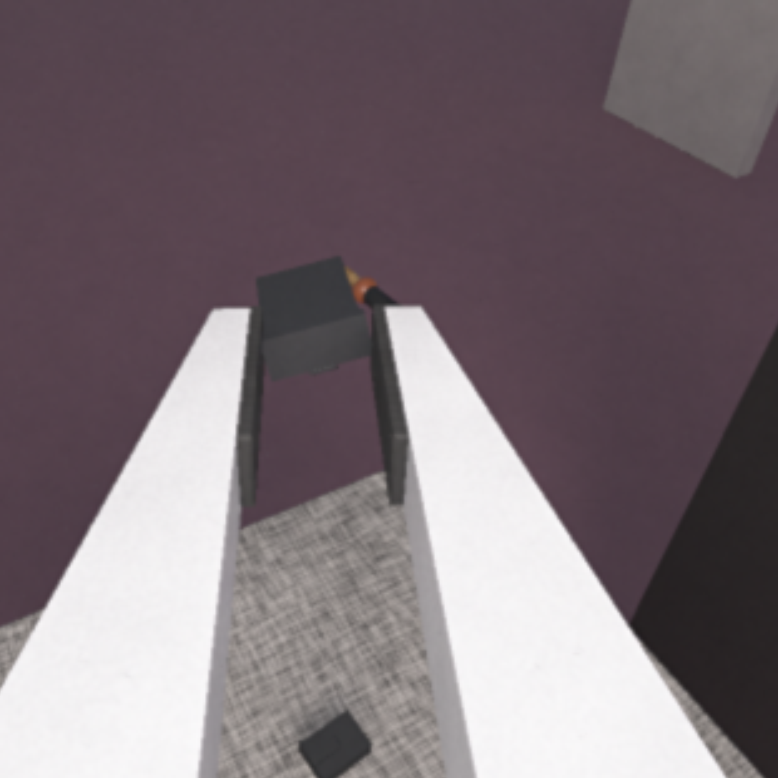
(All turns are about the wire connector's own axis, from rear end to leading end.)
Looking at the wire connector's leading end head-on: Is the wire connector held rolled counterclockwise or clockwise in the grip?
clockwise

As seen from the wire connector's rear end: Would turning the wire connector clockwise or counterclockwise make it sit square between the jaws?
clockwise

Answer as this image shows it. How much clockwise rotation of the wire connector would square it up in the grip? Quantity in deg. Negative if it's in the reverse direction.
13

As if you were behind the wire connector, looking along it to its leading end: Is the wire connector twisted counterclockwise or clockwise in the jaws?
counterclockwise

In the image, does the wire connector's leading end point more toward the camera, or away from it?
away
